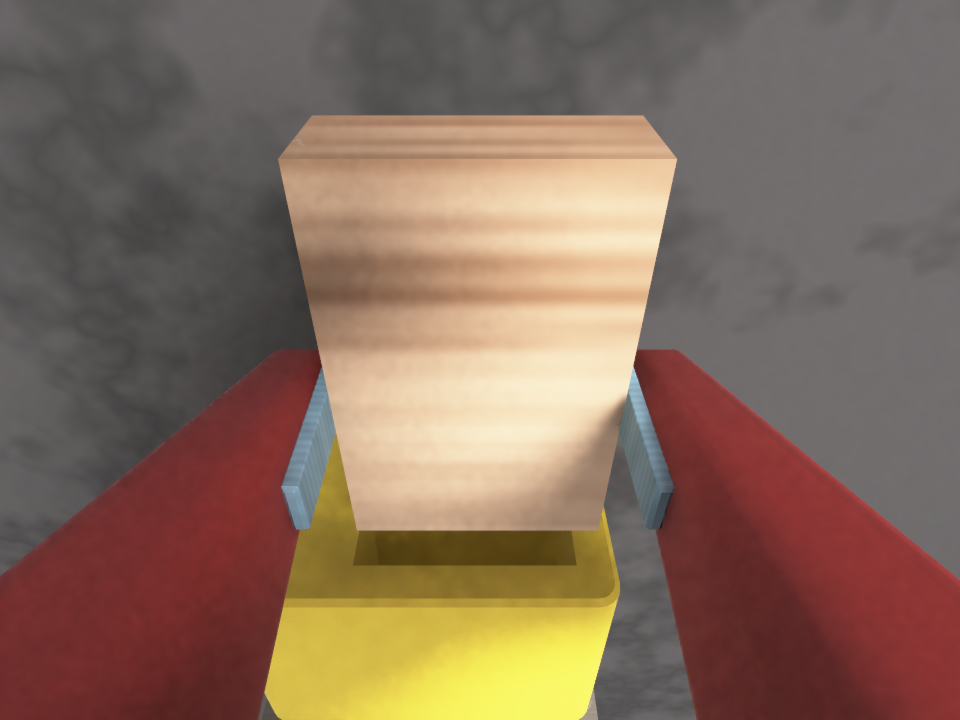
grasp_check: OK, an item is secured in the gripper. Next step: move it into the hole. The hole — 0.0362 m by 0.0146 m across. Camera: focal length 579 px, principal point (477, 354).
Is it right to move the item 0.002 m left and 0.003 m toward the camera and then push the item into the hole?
Not yet. That move goes the wrong way. Move the item 0.002 m left and 0.003 m away from the camera. Then guide it straight in.
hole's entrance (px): (465, 527)
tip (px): (477, 493)
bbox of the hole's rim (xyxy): [352, 493, 576, 565]
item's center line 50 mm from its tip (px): (477, 174)
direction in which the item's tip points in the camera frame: [0.00, 0.79, 0.61]
